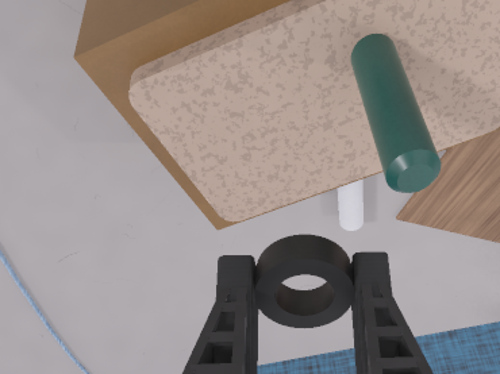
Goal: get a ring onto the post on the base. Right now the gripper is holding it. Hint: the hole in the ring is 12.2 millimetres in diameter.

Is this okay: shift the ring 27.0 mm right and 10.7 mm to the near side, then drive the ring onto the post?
Not yet. Tilt the ring's tail end 3 degrees right and 11 degrees to the far side, pivoting on its leading end. Then make that move, and push it straight on.
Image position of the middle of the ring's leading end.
(304, 270)
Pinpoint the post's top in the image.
(415, 178)
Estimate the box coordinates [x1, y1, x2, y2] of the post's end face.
[397, 164, 434, 192]
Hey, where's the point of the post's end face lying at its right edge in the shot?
(434, 174)
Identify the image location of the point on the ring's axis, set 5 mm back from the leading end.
(304, 286)
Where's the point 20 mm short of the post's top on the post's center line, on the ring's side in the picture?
(441, 255)
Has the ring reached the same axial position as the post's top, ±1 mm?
No
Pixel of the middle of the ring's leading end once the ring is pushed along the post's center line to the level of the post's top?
(299, 243)
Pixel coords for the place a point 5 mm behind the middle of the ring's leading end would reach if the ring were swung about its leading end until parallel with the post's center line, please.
(306, 289)
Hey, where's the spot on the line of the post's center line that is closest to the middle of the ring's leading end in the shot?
(425, 206)
